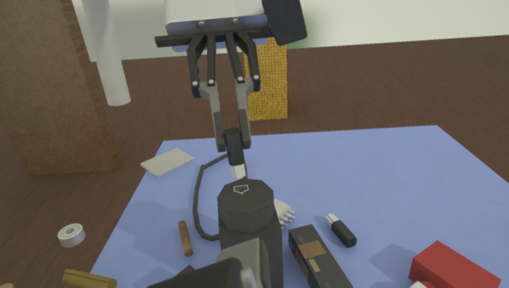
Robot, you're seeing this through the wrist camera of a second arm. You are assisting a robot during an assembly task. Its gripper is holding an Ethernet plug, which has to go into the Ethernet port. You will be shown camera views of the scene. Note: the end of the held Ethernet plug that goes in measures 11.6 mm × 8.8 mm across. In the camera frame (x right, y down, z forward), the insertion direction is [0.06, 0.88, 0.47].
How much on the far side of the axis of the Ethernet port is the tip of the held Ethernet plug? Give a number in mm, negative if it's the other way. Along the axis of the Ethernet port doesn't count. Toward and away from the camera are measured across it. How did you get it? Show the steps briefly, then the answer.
Tip at (239, 175), Ethernet port at (241, 188)
Gap along the axis ≈ 11.9 mm
Pushed straight in, it lands at (240, 185)
Its miss has a component of 2.6 px away from the camera
Scale that way ≈ 0.62 px/mm
Offset = 2.6 / 0.62 = 4.2 mm
Final answer: 4.2
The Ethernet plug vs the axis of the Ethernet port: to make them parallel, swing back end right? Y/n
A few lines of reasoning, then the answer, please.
Tip at (239, 175)
30 mm back along its center line: (234, 147)
If it were straight, that would be at (236, 147)
The difference has a component of 1.9 px left
At about 1.13 px/mm, that's 1.9 / 1.13 = 1.7 mm
Its back end leans asin(1.7 / 30) = 3° that way, so its tip points right
Final answer: yes
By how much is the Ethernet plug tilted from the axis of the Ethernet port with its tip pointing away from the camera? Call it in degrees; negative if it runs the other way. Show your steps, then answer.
If it were straight, the Ethernet plug would be seen about 57° from end-on
It's seen about 57° from end-on
Its back end leans 57 - 57 = 0°
Final answer: 0
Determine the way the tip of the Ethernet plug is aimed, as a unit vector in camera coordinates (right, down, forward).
[0.12, 0.87, 0.47]
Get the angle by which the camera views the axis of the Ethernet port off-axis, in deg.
54°
